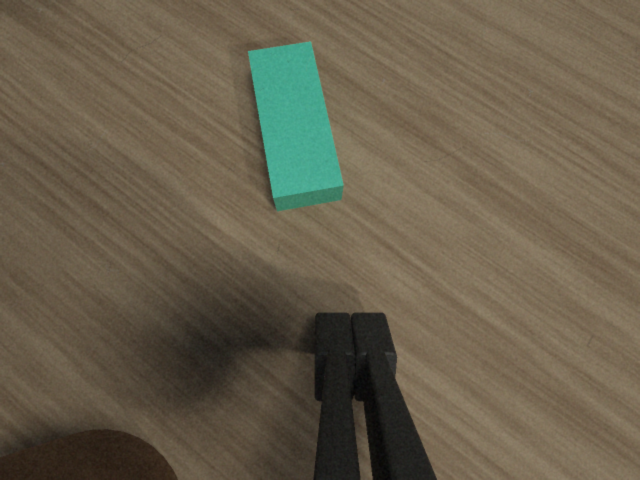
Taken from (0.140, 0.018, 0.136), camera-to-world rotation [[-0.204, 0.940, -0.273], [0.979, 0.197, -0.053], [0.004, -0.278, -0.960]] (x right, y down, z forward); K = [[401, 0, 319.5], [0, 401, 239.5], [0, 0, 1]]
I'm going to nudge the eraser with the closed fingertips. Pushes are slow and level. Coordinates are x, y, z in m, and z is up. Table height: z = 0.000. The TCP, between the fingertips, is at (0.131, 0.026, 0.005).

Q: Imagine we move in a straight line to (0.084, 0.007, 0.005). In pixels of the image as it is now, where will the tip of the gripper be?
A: (320, 188)

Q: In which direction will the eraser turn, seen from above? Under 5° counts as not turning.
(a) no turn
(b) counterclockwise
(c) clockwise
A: a

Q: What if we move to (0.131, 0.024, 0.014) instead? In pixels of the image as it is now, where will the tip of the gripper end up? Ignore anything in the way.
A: (342, 330)

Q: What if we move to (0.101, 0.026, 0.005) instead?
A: (366, 245)

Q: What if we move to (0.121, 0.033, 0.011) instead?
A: (378, 305)

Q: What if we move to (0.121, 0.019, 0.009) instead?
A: (334, 297)
